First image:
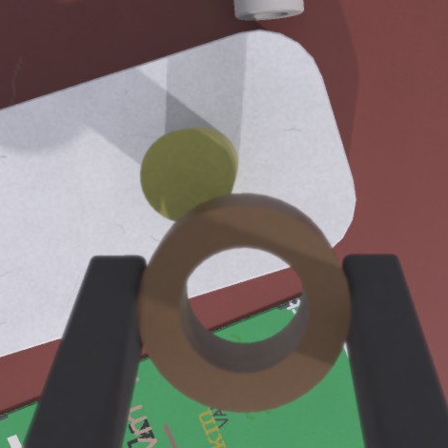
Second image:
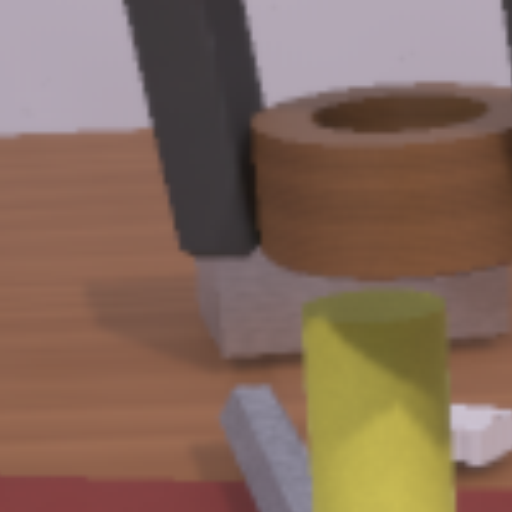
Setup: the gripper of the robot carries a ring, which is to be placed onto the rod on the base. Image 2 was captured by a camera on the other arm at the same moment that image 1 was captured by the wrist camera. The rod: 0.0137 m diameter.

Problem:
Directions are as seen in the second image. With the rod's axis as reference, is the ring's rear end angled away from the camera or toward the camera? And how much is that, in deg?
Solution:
Toward, 2 deg

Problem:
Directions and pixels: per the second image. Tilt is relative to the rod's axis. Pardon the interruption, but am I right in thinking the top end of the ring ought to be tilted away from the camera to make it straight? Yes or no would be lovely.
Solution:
Yes

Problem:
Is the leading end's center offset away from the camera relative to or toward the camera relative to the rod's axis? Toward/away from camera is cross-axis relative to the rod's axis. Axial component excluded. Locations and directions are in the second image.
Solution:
Toward

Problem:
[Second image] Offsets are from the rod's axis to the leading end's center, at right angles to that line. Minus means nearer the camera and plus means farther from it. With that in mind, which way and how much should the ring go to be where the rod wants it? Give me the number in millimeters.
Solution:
+16.2 mm
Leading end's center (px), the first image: (244, 287)
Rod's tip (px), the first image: (187, 176)
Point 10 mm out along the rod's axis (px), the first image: (180, 182)
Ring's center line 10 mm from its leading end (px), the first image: (244, 307)
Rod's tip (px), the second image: (373, 305)
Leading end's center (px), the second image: (407, 243)
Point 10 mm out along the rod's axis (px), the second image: (368, 199)
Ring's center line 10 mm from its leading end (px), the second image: (400, 130)
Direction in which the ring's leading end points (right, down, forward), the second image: [0.05, 0.92, 0.40]
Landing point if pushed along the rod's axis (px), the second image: (412, 345)
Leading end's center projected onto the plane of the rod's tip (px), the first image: (245, 273)

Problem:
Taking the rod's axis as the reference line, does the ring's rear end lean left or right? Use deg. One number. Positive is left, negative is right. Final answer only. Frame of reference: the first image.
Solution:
0
